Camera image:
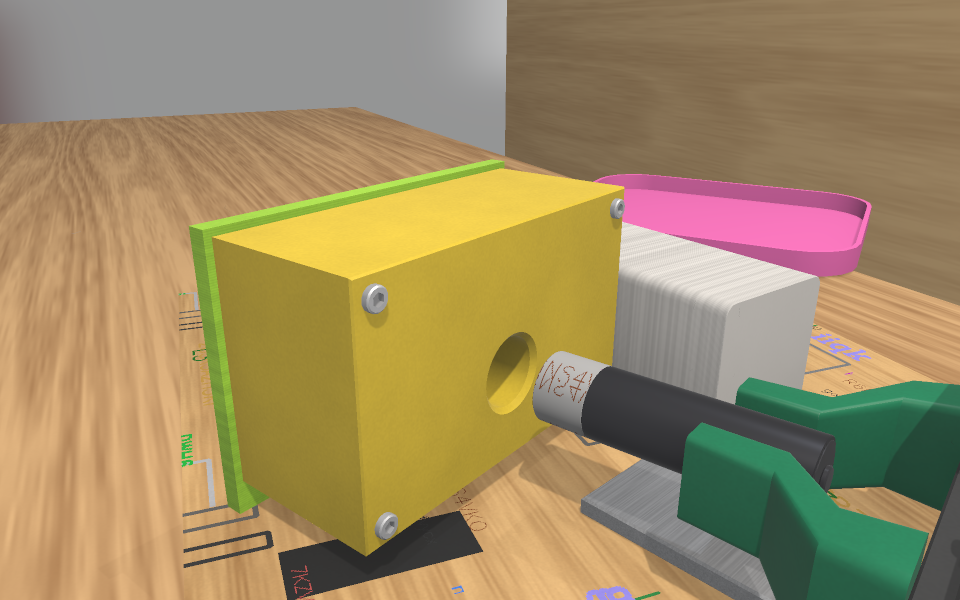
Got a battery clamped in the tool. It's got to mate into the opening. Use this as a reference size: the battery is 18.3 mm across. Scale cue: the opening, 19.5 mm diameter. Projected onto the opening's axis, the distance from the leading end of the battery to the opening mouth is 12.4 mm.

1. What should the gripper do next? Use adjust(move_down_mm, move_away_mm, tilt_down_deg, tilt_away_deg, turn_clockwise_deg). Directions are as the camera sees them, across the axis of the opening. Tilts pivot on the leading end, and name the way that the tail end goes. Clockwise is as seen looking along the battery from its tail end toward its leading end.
adjust(0.4, 0.2, 0, 0, 0)
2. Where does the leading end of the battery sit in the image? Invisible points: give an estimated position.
(552, 385)
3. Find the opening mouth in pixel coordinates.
(512, 373)
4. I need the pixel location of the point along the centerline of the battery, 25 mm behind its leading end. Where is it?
(642, 416)
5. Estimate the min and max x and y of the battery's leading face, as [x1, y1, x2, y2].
[531, 350, 571, 420]
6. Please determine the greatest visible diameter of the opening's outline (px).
74
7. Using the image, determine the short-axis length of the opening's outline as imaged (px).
39
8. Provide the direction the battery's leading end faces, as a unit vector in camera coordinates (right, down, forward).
[-0.78, -0.22, 0.59]
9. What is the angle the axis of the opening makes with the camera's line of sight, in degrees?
58
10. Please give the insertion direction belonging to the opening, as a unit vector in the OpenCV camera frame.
[-0.78, -0.22, 0.59]
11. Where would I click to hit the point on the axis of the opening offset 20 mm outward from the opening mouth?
(578, 396)
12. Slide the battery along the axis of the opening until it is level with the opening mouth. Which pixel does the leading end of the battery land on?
(512, 371)
